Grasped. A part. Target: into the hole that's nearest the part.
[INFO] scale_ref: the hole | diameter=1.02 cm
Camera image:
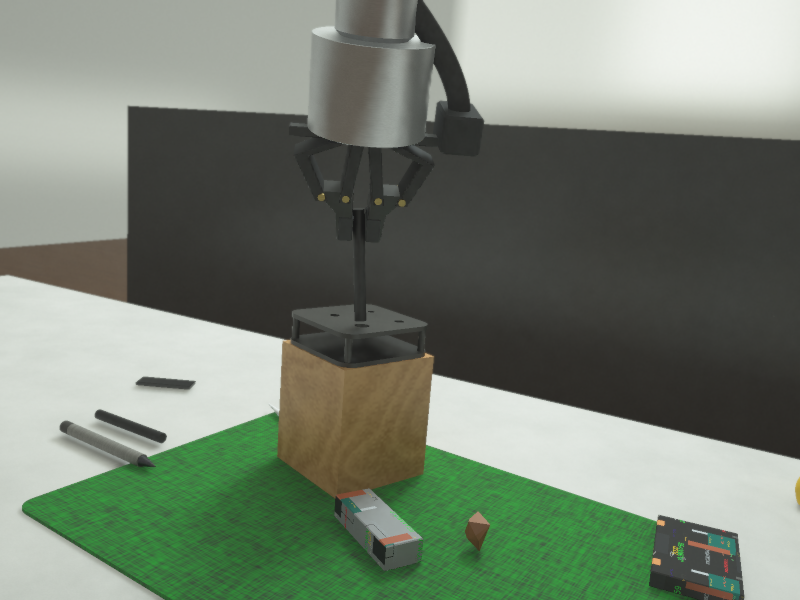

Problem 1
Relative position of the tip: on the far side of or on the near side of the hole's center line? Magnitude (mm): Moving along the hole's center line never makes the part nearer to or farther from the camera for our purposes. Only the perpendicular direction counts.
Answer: Unclear from this view: somewhere between 9 mm to the near side and 3 mm to the far side. I'd look again from closer, or from another side.

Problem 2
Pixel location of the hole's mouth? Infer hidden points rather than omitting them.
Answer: [361, 325]

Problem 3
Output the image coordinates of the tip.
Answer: [360, 320]

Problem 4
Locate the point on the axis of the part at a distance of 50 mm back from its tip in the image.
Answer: [359, 246]

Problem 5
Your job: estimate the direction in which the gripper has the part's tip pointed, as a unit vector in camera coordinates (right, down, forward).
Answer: [0.01, 0.98, 0.20]

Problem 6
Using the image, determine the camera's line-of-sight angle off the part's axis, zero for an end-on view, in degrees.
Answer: 77 deg

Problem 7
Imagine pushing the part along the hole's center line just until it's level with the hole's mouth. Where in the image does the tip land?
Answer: [359, 326]

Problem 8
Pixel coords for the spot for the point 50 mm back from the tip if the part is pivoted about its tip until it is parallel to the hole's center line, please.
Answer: [365, 246]
